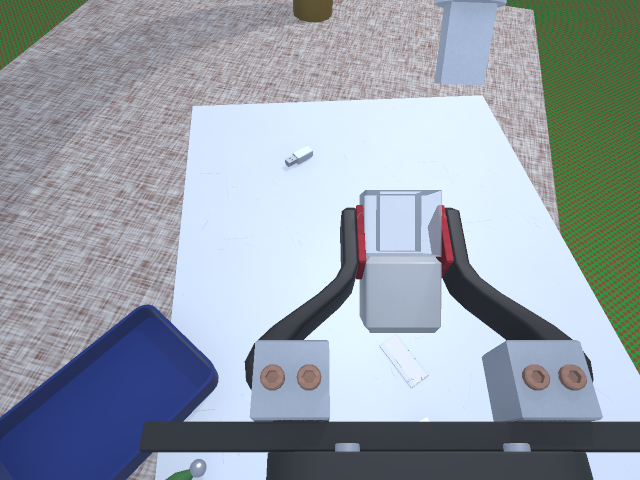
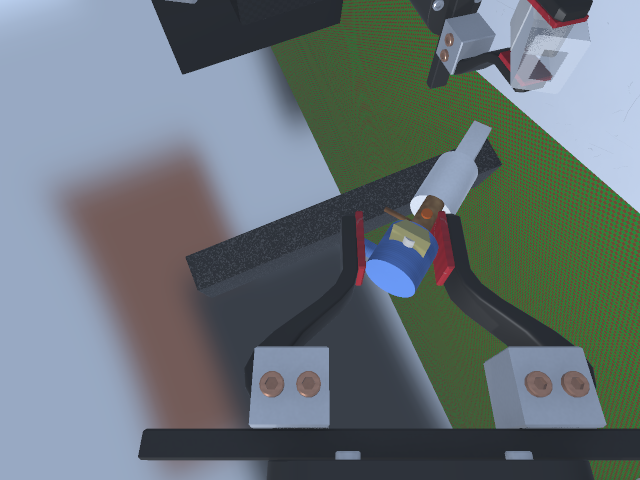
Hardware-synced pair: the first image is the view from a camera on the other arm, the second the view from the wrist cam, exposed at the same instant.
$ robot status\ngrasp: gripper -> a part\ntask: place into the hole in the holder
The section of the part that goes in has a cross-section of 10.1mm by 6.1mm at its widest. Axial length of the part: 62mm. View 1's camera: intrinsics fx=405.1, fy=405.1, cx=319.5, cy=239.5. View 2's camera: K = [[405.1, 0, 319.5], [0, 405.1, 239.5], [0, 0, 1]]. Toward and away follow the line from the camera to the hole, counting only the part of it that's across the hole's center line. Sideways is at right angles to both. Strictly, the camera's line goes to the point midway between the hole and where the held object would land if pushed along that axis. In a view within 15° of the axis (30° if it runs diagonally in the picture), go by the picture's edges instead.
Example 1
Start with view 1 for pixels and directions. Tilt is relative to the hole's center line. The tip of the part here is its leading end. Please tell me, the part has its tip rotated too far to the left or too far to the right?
Too far to the left.

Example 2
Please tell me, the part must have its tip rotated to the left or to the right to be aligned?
To the right.

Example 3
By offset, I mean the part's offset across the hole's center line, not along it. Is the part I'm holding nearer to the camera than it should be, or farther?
It's nearer than it should be.

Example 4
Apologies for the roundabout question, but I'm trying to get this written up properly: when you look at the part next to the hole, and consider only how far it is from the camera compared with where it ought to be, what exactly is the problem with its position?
It's too close to the camera

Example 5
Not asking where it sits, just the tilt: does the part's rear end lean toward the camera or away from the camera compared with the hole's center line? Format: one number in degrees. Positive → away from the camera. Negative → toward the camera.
-20

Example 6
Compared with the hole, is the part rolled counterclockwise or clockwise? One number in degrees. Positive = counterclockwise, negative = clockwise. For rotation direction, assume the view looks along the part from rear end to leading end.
0

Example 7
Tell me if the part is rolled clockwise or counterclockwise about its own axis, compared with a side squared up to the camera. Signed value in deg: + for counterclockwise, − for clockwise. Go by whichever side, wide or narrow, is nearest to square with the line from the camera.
17

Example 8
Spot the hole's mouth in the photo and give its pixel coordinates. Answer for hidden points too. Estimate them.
(398, 192)

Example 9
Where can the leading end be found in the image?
(458, 84)

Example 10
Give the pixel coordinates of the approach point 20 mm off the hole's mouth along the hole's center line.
(398, 123)

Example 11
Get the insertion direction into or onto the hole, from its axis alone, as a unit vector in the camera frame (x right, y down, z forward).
[0.00, 1.00, 0.02]

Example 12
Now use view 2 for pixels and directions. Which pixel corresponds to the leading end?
(478, 134)

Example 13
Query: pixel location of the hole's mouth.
(547, 66)

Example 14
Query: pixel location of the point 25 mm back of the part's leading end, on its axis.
(445, 187)

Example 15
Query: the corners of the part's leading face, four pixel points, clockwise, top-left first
(474, 120), (491, 127), (481, 147), (465, 140)

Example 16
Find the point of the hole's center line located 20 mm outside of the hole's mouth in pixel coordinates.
(550, 108)

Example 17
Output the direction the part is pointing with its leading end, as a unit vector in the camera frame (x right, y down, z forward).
[0.55, -0.75, 0.36]

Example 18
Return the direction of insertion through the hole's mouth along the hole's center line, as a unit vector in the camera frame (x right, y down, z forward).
[0.21, -0.86, 0.46]

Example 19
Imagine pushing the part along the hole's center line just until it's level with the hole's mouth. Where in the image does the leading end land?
(480, 84)

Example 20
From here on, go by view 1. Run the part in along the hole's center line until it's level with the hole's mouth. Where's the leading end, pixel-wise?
(457, 185)

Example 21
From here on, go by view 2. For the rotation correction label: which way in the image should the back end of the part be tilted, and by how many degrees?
Right, 20°
